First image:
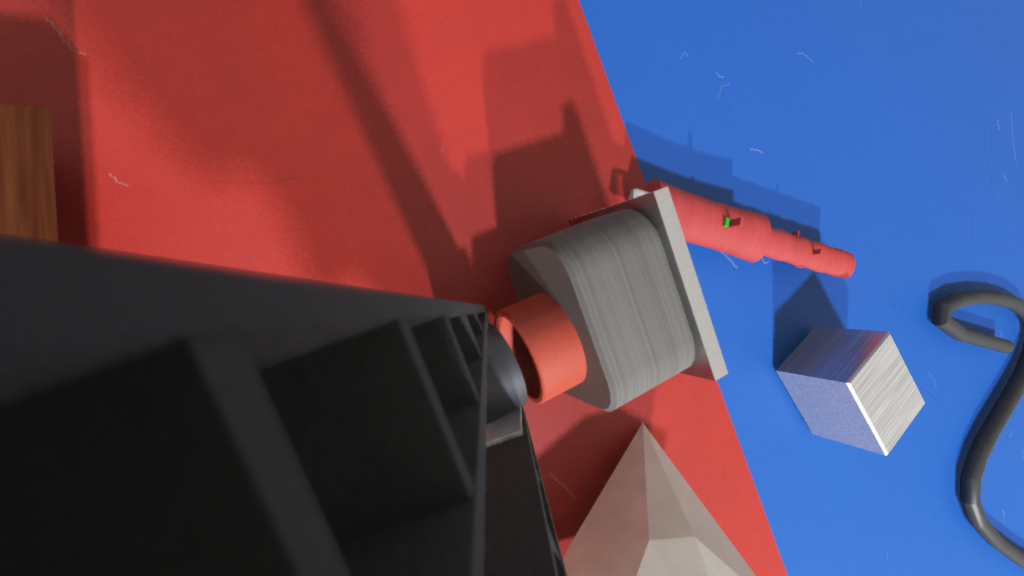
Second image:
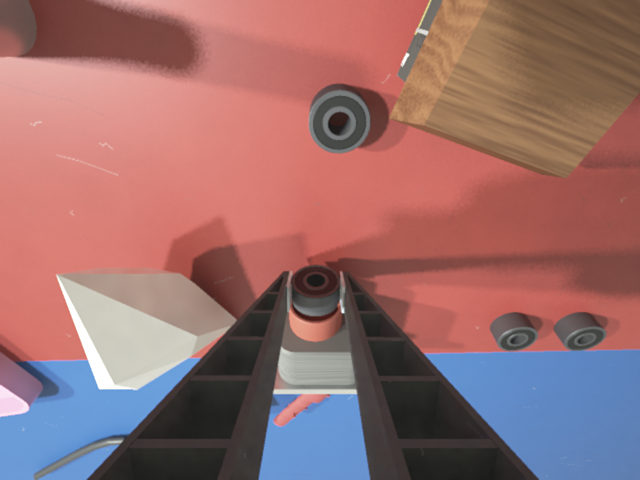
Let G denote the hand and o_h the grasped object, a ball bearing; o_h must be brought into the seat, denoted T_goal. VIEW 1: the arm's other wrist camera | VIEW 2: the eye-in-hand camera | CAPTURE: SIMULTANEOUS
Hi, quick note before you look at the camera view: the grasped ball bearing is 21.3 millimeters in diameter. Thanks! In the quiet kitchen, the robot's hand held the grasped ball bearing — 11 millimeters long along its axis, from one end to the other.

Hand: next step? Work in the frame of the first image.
It's lined up and straight, so push it straight in.
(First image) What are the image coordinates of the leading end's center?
(504, 363)
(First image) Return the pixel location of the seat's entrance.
(516, 357)
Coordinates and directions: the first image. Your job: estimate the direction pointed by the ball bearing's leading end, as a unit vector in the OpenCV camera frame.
[0.87, -0.37, 0.33]
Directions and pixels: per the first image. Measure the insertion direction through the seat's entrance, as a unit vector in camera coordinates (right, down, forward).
[0.87, -0.37, 0.33]
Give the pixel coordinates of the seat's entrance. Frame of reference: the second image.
(315, 302)
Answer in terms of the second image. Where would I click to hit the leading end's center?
(315, 297)
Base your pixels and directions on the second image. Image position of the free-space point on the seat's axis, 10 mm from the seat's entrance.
(315, 286)
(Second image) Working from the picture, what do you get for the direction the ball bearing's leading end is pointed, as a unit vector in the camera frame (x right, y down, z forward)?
[-0.01, 0.81, 0.59]
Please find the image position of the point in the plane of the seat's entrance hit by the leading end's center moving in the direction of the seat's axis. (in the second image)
(315, 303)
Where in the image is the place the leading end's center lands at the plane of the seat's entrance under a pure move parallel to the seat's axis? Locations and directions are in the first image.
(517, 357)
